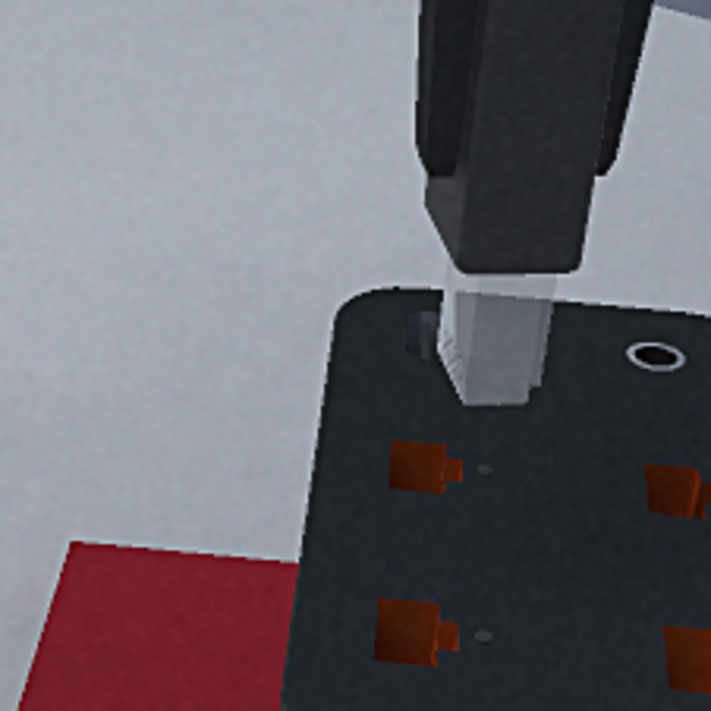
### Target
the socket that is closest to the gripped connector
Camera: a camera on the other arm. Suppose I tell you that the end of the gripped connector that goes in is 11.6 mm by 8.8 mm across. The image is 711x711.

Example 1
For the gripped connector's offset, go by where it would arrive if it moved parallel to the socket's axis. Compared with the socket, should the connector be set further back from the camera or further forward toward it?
Further forward
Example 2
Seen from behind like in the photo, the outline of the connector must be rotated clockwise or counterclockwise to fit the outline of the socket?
clockwise
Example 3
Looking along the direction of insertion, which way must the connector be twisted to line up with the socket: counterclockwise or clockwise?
clockwise
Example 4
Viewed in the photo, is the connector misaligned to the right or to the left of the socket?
Right
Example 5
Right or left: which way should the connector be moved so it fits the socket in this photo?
left
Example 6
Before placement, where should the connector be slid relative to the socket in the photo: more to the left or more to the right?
It should be slid more to the left.
